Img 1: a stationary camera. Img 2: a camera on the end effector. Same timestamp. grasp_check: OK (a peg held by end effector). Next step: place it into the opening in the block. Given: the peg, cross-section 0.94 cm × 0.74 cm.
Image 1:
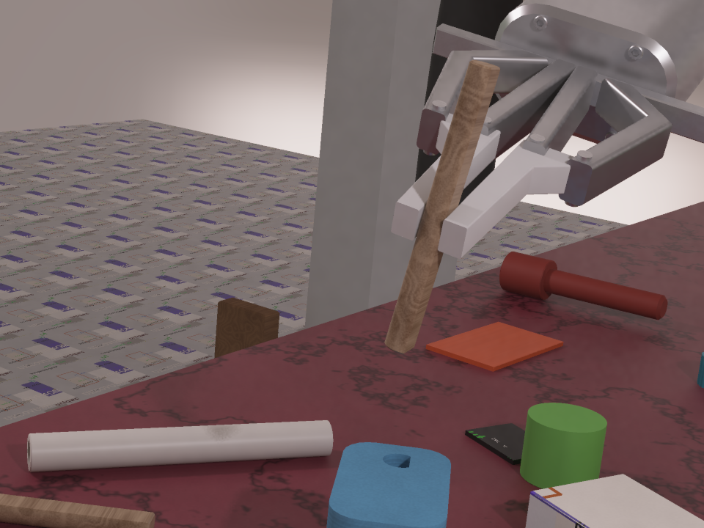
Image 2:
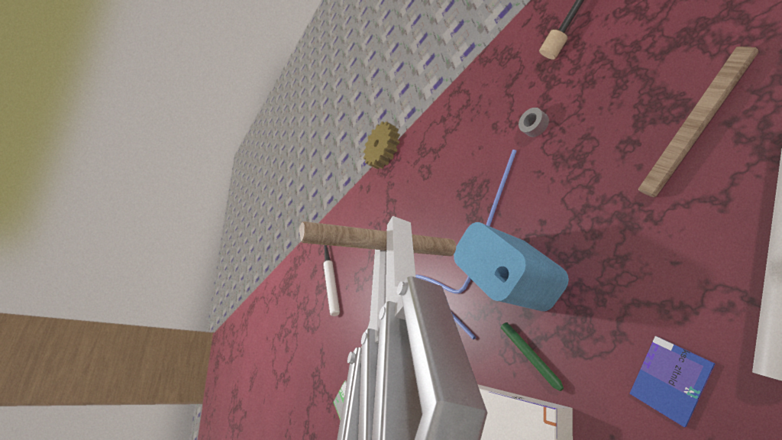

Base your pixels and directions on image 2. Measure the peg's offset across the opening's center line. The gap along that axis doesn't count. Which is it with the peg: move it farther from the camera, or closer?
Move it closer to the camera, 7.4 mm.

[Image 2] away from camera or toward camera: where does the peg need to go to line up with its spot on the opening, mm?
toward camera, 7.4 mm

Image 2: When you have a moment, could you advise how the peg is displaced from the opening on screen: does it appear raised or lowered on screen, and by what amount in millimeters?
Raised, 5.8 mm

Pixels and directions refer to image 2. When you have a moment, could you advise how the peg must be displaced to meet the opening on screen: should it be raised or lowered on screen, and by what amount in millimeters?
Lowered, 5.8 mm

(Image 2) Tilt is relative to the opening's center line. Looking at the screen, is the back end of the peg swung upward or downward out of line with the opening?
downward

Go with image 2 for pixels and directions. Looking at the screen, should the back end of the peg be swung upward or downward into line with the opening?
upward

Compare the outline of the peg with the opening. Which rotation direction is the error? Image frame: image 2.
Clockwise

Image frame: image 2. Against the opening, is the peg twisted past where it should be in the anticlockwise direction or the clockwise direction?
clockwise

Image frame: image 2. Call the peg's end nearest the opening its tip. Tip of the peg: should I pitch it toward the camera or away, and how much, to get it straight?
Away, 5°

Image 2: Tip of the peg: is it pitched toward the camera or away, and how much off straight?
Toward, 5°
